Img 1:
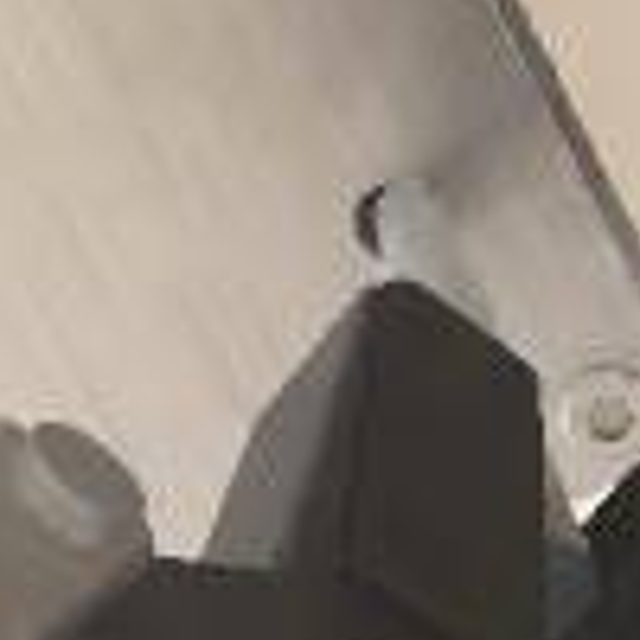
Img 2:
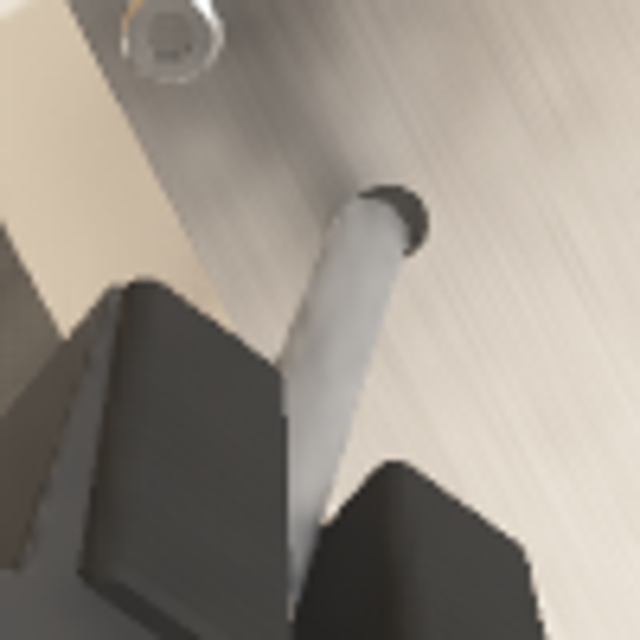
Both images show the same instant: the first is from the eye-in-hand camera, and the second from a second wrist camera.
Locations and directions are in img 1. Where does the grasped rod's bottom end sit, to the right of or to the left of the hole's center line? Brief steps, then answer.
Tip at (413, 215), hole at (393, 222)
Gap along the axis ≈ 0.5 mm
Pushed straight in, it lands at (413, 213)
Its miss has a component of 18.5 px right
Scale that way ≈ 14.56 px/mm
Offset = 18.5 / 14.56 = 1.3 mm
So: right
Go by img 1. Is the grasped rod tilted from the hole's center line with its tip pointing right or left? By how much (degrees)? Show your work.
Tip at (413, 215)
10 mm back along its center line: (429, 260)
If it were straight, that would be at (408, 260)
The difference has a component of 21.0 px right
At about 15.4 px/mm, that's 21.0 / 15.4 = 1.4 mm
Its tail end leans asin(1.4 / 10) = 8° that way, so its tip points left
So: left, 8°
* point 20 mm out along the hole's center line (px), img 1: (380, 317)
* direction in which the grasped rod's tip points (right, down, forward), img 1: [-0.15, -0.17, 0.97]
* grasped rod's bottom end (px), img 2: (368, 235)
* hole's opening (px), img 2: (388, 223)
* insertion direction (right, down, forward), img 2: [-0.01, -0.17, 0.99]
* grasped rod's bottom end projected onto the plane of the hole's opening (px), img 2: (367, 233)
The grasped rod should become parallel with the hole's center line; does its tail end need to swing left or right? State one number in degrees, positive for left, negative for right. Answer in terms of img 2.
-8
